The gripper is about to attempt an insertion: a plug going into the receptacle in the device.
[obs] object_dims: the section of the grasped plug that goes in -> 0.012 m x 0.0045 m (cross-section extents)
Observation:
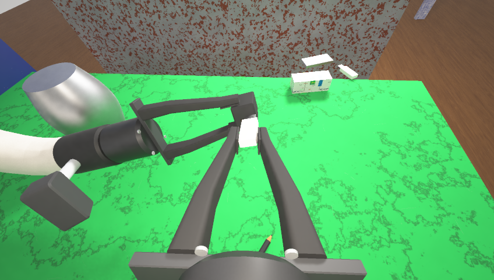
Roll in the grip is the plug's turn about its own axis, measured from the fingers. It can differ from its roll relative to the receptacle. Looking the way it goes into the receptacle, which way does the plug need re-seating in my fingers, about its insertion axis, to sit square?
Clockwise
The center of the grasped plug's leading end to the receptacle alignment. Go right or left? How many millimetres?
6 mm left
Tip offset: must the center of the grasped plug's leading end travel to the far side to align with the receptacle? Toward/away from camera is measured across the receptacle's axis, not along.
yes
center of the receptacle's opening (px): [245, 120]
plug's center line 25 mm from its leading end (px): [249, 127]
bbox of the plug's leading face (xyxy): [245, 114, 256, 119]
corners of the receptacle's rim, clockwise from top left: [240, 119], [250, 117], [251, 120], [241, 122]
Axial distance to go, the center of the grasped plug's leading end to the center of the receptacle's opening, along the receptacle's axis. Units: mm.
Can't tell exactly from this far: about 0 to 13 mm. A closer look would help.
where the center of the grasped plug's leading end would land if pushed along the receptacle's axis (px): [250, 115]
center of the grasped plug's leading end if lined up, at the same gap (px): [245, 120]
